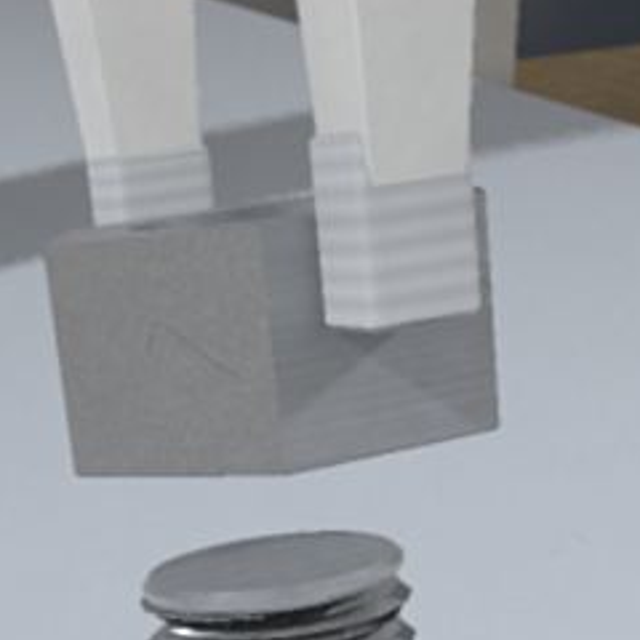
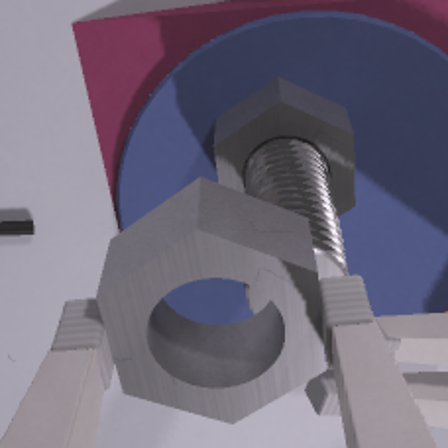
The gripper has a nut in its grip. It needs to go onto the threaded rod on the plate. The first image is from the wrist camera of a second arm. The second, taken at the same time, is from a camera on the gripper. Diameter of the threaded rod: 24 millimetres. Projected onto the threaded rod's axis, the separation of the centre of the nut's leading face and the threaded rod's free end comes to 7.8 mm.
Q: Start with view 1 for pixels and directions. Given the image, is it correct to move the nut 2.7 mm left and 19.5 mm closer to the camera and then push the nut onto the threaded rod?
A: Yes. It's already straight, so go ahead.
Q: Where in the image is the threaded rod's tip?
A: (271, 560)
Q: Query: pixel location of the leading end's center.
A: (285, 433)
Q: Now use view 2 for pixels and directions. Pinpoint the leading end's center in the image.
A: (217, 275)
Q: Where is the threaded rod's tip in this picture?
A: (298, 293)
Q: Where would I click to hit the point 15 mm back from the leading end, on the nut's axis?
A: (216, 318)
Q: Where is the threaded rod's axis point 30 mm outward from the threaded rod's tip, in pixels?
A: (307, 382)
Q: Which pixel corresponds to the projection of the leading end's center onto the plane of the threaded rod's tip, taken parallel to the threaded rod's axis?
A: (218, 255)
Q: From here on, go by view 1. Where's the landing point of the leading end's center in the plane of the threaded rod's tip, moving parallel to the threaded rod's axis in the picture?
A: (294, 514)
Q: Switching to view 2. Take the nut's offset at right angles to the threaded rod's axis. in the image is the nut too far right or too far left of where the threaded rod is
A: too far left
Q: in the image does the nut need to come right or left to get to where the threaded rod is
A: right
